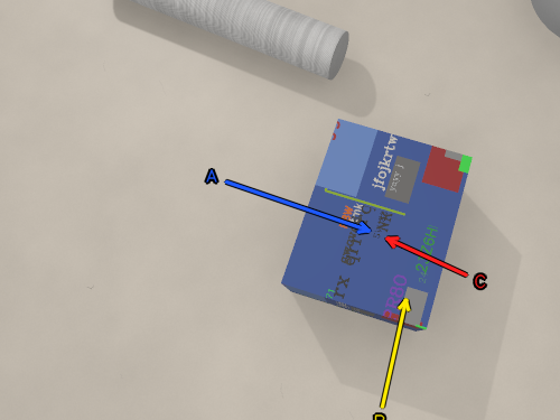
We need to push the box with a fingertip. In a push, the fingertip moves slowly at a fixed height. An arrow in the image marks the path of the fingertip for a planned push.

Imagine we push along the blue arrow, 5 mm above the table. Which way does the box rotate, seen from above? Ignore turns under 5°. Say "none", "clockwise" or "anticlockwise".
none
